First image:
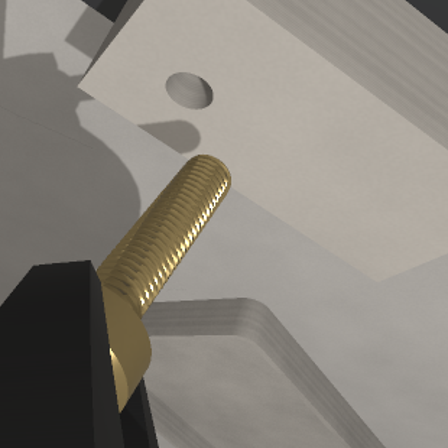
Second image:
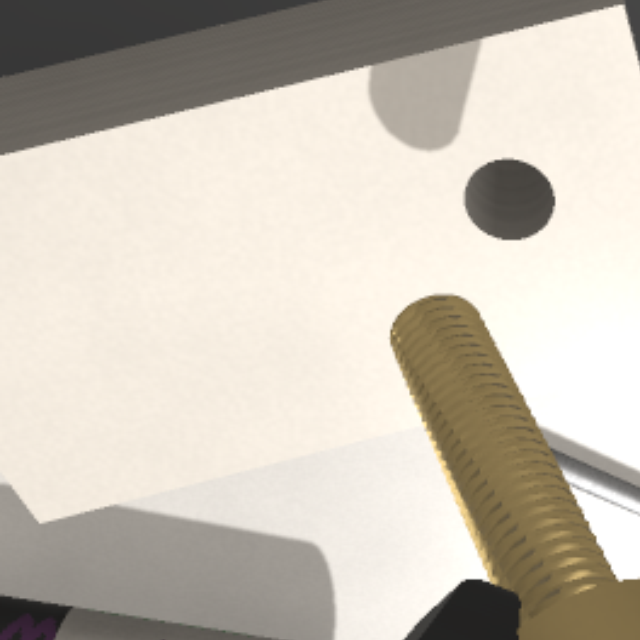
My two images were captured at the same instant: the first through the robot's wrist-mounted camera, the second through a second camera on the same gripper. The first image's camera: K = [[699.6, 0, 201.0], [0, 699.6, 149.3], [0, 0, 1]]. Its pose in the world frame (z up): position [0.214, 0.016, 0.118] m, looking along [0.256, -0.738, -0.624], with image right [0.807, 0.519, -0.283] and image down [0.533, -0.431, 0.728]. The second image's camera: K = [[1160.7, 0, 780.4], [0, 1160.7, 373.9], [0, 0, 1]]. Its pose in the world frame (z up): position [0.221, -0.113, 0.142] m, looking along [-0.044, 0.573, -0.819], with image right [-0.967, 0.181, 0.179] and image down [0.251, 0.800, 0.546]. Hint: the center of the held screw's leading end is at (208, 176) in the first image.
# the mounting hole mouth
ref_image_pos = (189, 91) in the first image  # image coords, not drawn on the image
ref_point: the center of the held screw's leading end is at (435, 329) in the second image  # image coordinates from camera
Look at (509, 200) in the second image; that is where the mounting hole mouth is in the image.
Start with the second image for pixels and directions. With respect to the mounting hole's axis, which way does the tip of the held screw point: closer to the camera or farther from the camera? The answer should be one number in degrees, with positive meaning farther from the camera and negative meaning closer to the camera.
-6

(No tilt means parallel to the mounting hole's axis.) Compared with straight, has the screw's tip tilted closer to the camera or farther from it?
Closer to the camera.

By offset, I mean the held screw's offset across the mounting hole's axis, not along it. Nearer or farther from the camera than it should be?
farther

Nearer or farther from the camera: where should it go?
nearer
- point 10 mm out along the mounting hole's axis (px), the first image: (170, 133)
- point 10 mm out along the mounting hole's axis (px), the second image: (508, 248)
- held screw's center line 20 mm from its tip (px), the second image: (510, 489)
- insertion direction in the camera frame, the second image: [-0.18, -0.55, 0.82]
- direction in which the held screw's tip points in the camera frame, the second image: [-0.47, -0.62, 0.63]
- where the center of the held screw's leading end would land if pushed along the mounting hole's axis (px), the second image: (445, 246)
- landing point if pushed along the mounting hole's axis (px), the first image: (233, 106)

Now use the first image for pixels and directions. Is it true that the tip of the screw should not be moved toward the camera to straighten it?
No
